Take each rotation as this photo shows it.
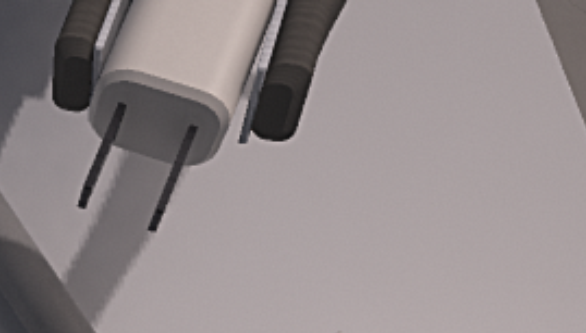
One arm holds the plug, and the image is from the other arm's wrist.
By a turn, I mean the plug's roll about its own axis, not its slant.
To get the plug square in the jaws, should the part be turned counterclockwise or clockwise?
Counterclockwise
